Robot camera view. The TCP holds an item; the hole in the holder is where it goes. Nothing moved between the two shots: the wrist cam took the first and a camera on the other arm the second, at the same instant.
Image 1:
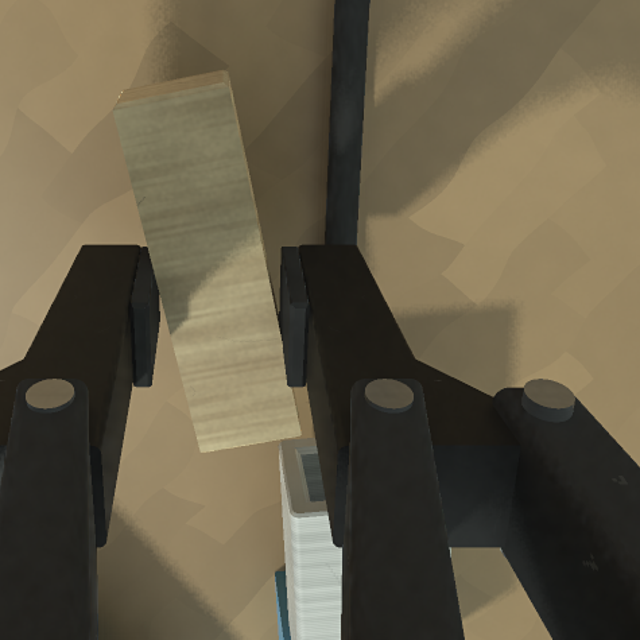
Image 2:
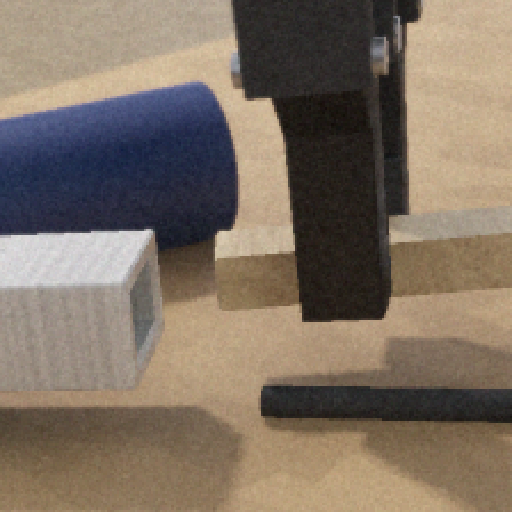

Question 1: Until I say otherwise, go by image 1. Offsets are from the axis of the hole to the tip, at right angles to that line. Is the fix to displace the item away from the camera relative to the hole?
Yes
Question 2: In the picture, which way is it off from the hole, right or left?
left
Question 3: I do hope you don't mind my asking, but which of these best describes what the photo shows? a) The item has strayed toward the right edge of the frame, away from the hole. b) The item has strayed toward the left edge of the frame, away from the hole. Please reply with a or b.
b
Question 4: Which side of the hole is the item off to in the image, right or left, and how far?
Left, 15.9 mm
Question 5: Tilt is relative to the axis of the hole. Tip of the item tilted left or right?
Right
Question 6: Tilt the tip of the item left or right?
Left
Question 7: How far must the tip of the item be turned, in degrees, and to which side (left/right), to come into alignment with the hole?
8 degrees, left
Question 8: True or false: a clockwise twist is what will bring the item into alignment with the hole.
False
